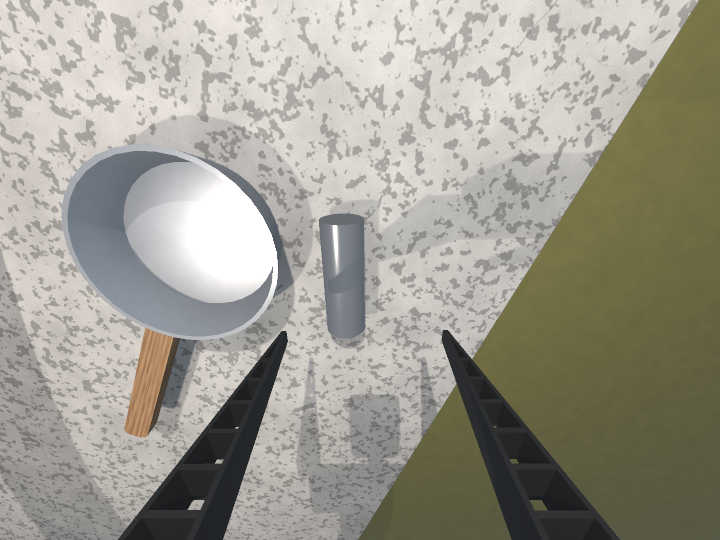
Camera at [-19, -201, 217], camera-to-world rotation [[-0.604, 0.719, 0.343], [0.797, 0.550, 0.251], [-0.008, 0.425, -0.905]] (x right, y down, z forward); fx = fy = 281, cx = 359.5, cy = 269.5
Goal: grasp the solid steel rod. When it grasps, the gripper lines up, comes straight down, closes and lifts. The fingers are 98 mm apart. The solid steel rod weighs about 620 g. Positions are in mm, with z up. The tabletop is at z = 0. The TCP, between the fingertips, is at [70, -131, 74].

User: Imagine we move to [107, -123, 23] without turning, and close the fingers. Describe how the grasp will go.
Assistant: It slips out of the fingers as they lift.

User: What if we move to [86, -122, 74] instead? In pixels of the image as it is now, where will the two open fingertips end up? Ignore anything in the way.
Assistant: [286, 358] and [435, 357]

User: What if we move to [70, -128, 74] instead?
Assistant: [292, 339] and [446, 338]

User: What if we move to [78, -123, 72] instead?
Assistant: [291, 348] and [441, 347]

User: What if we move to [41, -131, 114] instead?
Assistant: [298, 351] and [508, 349]

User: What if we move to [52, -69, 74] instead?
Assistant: [380, 365] and [528, 364]

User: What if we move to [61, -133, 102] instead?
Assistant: [279, 358] and [464, 357]

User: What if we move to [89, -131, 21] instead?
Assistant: [290, 310] and [409, 309]
